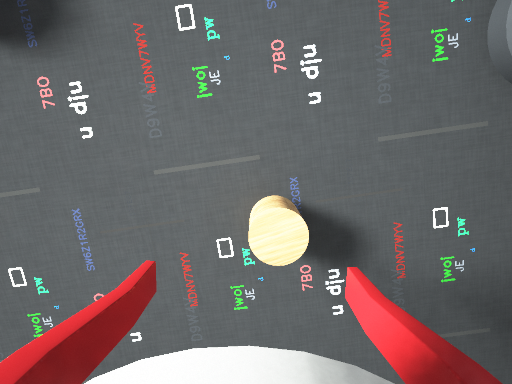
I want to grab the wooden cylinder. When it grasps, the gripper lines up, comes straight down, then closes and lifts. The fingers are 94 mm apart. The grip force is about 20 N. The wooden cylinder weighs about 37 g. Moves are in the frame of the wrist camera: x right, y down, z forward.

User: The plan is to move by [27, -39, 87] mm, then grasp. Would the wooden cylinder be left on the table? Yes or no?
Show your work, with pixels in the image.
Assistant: Open fingertips: [227, 195] and [346, 199]
Their height above the table: 11 mm
Way in: clear.
The fingers overlap it by 33 mm from their tips.
They only catch its edge, so the first finger pushes it aside.
Answer: Yes
